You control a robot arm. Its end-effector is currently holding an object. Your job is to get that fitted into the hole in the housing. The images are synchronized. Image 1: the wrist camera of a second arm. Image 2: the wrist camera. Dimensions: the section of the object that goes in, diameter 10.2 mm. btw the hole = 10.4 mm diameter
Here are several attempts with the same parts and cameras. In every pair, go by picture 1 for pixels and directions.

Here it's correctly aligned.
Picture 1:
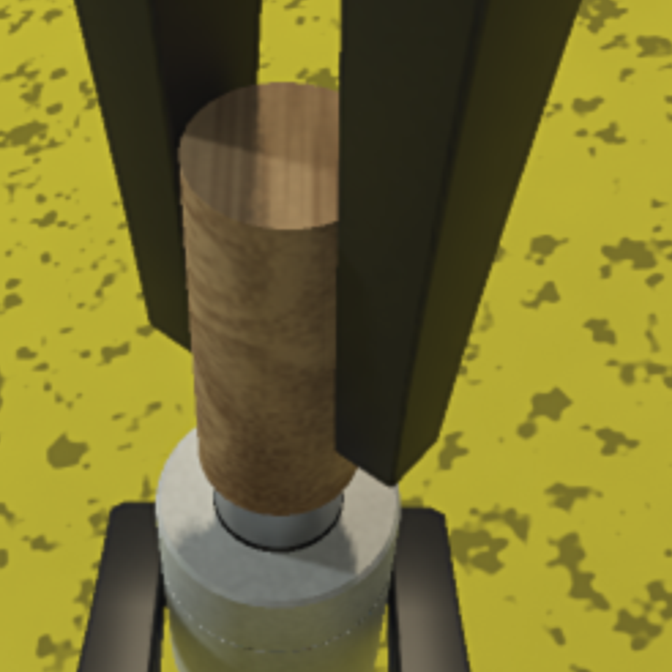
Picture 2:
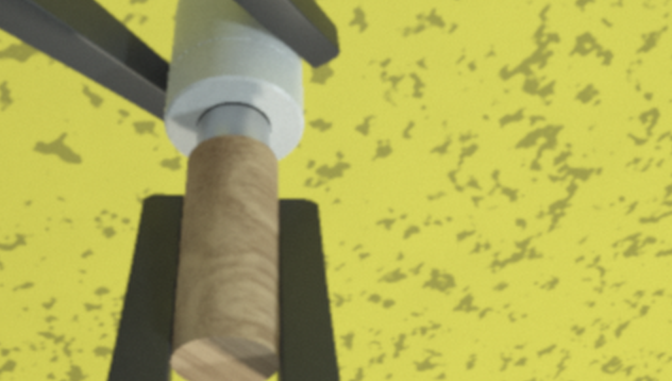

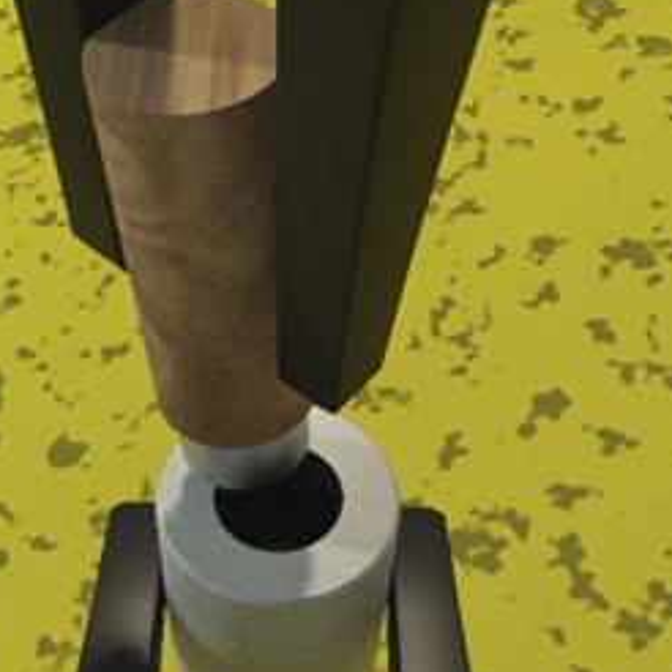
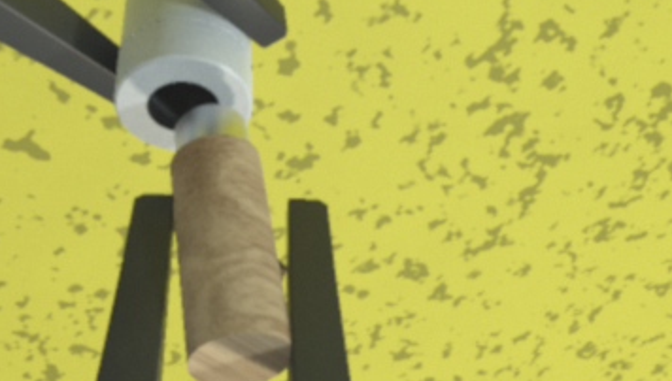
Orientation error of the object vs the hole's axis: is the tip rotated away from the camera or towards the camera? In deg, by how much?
towards, 4°
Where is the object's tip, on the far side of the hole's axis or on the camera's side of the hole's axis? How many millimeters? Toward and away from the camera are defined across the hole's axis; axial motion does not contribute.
far side, 3 mm
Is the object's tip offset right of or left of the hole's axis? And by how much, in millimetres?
left, 3 mm
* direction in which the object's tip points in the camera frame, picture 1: [0.06, 0.64, 0.76]
